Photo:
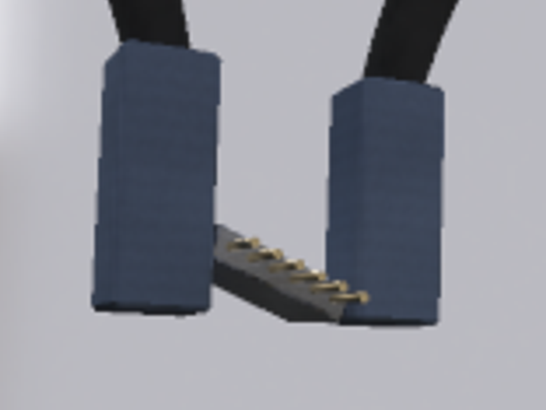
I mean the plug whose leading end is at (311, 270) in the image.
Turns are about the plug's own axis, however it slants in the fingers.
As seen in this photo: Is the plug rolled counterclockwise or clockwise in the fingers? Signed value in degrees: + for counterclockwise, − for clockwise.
-21
